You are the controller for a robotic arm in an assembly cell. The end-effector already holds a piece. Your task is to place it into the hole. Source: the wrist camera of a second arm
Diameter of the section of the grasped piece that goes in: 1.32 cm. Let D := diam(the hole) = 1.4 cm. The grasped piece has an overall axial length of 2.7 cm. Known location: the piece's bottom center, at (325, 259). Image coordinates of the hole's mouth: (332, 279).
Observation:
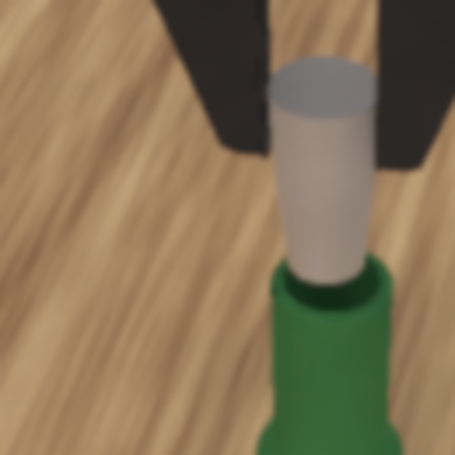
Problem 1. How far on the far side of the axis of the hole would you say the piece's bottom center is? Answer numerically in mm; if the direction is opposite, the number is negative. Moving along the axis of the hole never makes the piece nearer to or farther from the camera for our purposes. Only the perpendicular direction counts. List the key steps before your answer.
Bottom at (325, 259), hole at (332, 279)
Gap along the axis ≈ 9.1 mm
Pushed straight in, it lands at (325, 311)
Its miss has a component of 31.4 px to the near side
Scale that way ≈ 4.61 px/mm
Offset = 31.4 / 4.61 = 6.8 mm
Final answer: -6.8
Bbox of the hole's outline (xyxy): [282, 248, 381, 312]
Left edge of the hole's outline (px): (282, 279)
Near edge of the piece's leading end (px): (325, 283)
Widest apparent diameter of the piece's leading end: 76 px
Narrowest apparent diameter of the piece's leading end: 48 px
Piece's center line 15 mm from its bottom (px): (324, 167)
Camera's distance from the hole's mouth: 26.8 cm
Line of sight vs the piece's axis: 51°
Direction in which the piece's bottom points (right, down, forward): [-0.03, 0.68, 0.74]
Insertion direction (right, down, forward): [-0.04, 0.68, 0.74]
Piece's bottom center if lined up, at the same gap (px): (332, 228)
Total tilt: 1°
